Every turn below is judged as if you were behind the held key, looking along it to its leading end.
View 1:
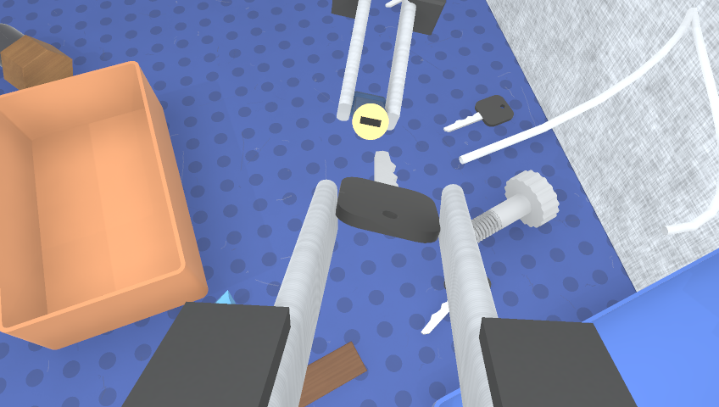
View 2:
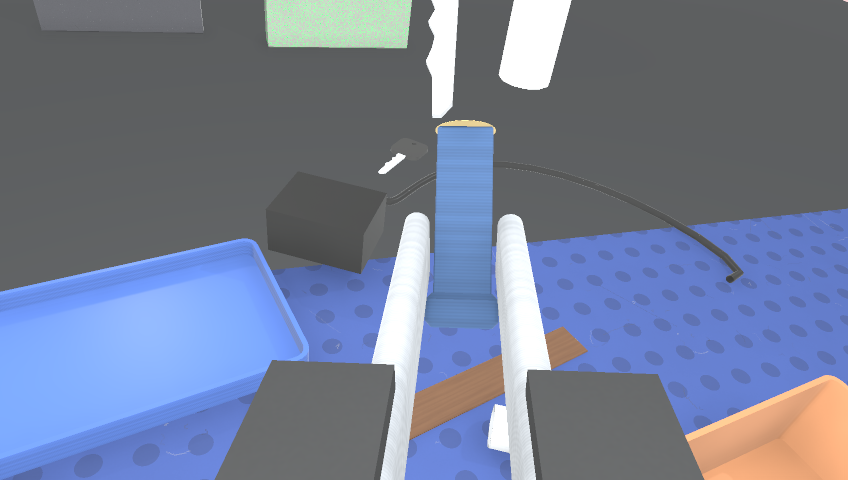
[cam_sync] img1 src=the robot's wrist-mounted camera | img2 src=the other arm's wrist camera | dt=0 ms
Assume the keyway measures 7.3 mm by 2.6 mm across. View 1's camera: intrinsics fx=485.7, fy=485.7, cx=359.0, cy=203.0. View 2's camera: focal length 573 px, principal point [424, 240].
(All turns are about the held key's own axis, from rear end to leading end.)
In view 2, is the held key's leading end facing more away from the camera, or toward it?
toward
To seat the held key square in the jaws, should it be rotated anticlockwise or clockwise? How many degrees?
anticlockwise, 13°
